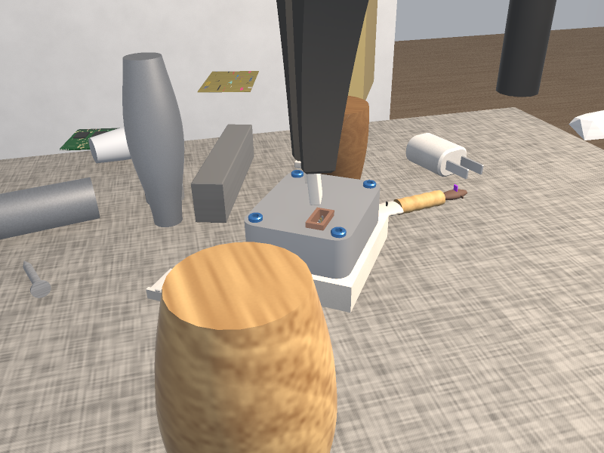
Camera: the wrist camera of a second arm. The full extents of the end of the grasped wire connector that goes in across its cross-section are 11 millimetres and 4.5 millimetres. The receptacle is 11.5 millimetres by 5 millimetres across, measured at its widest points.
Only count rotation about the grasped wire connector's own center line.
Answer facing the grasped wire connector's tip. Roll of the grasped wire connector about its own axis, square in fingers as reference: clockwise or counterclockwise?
counterclockwise
